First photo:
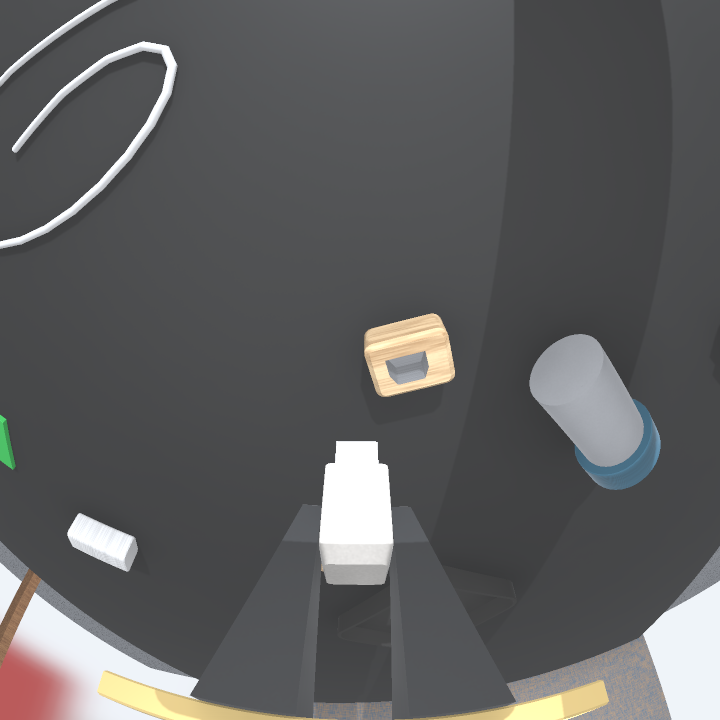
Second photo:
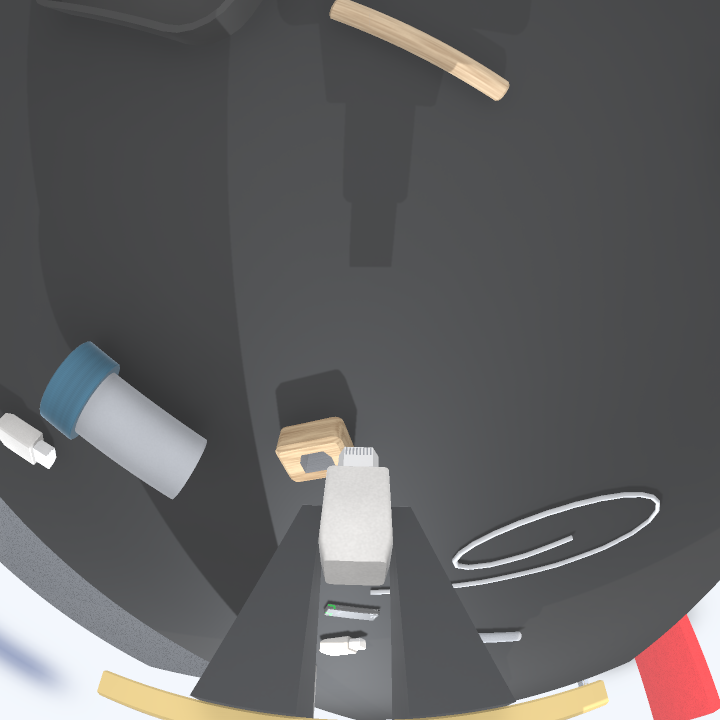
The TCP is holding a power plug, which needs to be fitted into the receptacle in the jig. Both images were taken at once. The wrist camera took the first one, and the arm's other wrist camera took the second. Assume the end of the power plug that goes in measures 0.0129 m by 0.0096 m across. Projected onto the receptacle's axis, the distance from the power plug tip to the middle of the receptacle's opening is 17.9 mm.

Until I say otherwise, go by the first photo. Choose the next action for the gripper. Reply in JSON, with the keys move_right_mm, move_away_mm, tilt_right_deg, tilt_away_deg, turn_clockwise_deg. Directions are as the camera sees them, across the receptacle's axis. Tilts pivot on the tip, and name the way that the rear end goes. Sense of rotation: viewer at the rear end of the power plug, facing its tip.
{"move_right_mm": 18.9, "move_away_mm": -19.1, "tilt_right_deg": 0, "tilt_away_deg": -3, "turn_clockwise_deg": -17}

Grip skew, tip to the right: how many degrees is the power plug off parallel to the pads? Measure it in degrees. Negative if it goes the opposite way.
-1
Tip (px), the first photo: [356, 451]
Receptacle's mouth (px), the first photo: [408, 369]
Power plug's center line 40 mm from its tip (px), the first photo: [355, 561]
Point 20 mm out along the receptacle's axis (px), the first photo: [415, 404]
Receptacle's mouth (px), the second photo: [316, 462]
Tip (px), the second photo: [358, 457]
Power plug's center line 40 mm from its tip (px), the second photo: [355, 560]
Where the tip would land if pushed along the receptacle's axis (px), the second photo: [359, 423]
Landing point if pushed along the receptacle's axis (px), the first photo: [357, 417]
